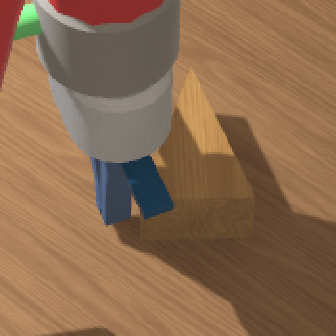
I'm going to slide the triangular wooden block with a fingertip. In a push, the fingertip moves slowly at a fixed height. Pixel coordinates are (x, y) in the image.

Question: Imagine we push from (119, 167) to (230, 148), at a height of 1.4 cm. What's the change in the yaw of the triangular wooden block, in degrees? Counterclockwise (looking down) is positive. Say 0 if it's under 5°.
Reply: -46
